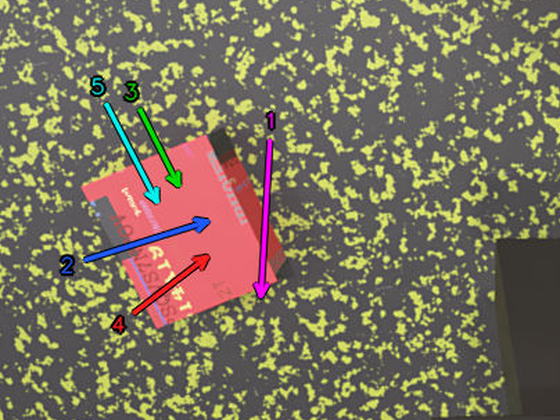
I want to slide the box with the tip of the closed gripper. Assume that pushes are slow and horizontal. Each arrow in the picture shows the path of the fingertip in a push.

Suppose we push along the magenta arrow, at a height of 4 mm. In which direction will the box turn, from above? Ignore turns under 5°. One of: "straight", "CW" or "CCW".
CW
